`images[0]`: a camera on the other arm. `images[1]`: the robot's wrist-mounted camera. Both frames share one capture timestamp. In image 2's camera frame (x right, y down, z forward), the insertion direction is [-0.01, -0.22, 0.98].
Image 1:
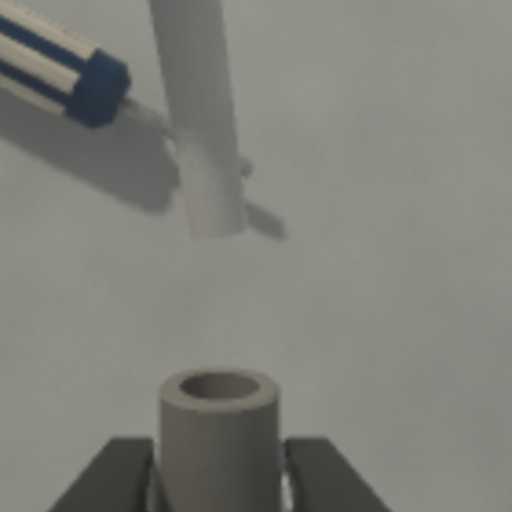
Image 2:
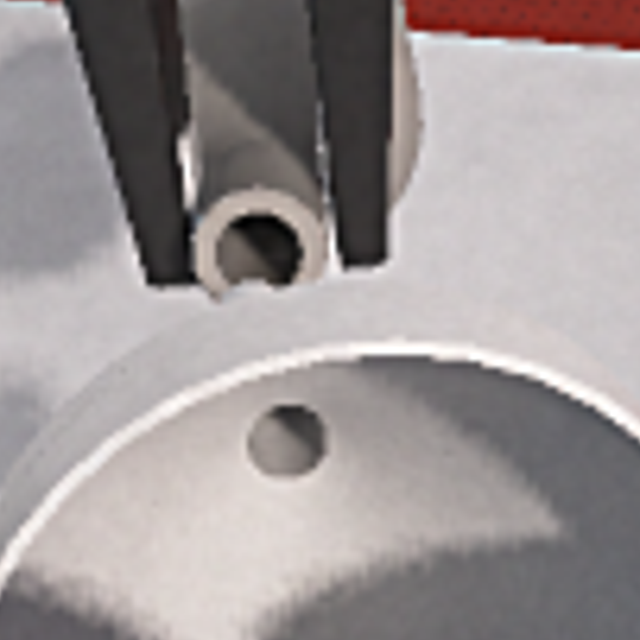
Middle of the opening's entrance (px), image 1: (219, 386)
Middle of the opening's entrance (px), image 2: (259, 254)
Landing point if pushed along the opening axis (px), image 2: (259, 253)
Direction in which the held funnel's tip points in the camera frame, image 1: [0.14, 0.98, 0.12]
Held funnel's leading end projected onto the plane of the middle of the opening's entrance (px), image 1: (219, 386)
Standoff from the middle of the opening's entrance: 18 mm
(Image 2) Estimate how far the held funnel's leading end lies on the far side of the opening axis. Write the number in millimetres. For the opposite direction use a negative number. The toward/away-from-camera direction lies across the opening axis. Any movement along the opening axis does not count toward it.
0
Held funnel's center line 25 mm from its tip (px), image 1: (186, 8)
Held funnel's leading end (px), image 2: (251, 313)
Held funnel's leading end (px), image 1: (219, 232)
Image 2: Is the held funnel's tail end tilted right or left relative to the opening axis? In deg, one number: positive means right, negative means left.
8
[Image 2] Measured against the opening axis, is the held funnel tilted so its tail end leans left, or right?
Right
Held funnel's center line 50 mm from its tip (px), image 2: (326, 579)
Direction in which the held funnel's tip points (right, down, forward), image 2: [-0.16, -0.23, 0.96]
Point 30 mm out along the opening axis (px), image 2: (244, 362)
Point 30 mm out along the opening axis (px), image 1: (219, 124)
